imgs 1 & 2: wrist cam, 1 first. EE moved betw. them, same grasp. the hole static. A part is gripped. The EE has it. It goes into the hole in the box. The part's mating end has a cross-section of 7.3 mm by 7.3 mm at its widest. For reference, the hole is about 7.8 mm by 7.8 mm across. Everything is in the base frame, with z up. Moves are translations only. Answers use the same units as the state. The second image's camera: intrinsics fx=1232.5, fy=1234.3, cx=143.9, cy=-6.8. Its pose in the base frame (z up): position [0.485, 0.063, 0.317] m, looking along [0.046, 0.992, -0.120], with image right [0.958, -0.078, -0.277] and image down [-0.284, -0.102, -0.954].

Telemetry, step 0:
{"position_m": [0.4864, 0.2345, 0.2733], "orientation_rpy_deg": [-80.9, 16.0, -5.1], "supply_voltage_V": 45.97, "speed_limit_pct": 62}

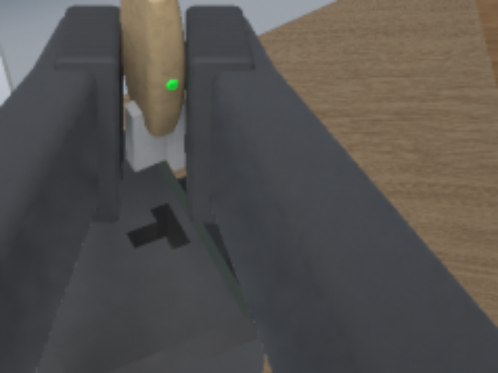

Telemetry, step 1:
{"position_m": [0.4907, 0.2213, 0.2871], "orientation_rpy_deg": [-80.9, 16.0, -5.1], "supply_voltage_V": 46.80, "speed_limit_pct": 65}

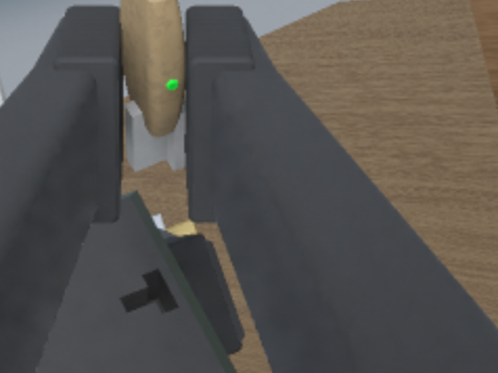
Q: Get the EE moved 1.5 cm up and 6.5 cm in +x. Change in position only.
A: [0.0650, 0.0000, 0.0150]

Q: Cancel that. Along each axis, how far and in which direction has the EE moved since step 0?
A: [0.0043, -0.0132, 0.0138]
